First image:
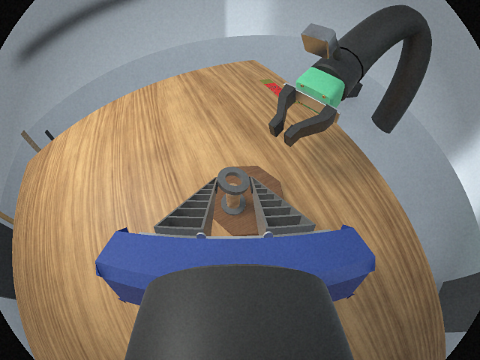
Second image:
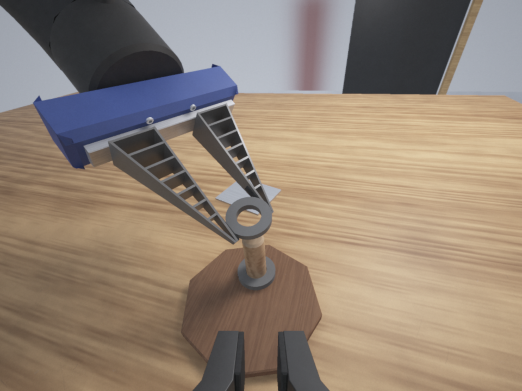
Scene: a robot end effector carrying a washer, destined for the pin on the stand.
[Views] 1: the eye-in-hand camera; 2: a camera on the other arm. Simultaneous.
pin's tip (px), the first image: (233, 189)
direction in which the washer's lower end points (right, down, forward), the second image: [0.06, 0.60, 0.79]
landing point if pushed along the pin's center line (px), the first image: (233, 190)
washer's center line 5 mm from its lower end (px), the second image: (248, 215)
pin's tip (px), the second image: (252, 237)
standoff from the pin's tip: 18.0 mm
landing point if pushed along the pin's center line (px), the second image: (251, 237)
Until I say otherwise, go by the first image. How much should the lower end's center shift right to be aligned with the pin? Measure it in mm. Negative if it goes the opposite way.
-0.1
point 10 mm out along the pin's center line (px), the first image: (232, 184)
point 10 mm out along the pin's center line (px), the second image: (251, 228)
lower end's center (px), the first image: (232, 182)
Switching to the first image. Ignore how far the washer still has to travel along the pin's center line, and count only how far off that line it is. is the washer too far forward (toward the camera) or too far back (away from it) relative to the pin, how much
too far forward, 1.3 mm
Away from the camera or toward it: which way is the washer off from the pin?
toward
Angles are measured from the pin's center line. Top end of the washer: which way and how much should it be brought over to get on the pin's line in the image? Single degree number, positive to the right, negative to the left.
-12°
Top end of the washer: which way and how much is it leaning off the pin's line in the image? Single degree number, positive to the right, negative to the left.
12°
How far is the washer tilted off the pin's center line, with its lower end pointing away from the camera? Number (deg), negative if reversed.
-10
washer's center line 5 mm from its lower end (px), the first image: (234, 179)
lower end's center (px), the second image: (249, 219)
